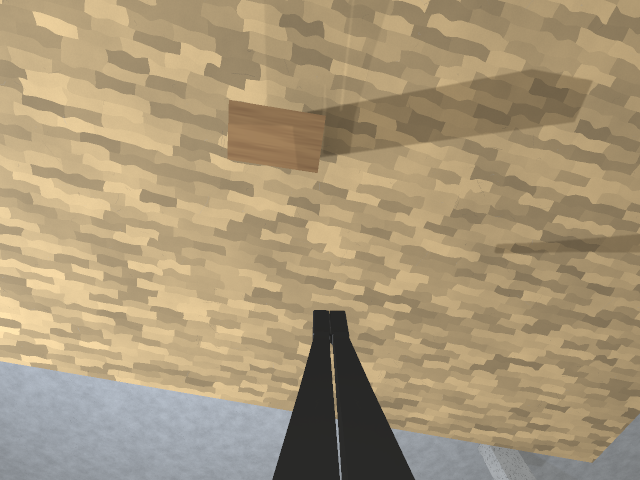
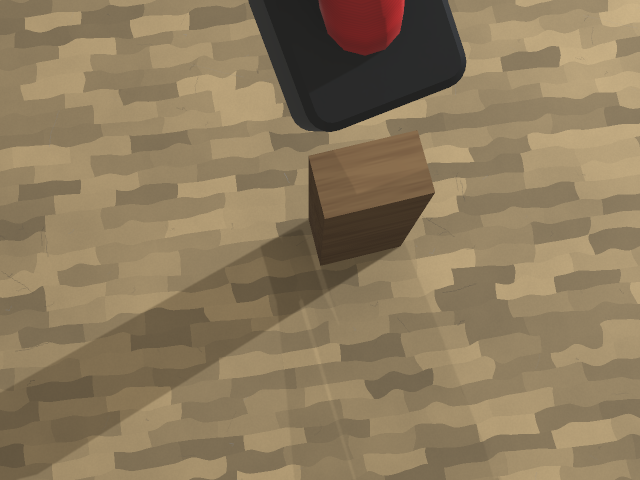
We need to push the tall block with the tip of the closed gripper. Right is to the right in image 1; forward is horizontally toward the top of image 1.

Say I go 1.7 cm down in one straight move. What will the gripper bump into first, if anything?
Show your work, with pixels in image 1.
Path of the gripper's tip: (329, 315) to (327, 299)
Height above the table: 9.2 cm to 7.4 cm
Nothing is in the way.
Answer: Nothing
